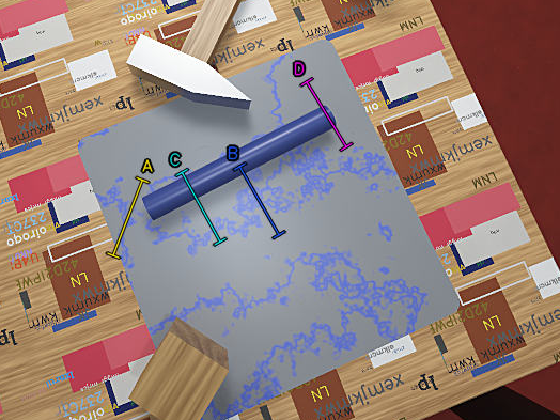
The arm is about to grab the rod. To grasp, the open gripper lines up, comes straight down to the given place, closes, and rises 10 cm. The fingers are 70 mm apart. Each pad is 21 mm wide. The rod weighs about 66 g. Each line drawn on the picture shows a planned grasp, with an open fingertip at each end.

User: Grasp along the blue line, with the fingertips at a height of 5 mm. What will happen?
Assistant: A finger hits the rod on the way in.
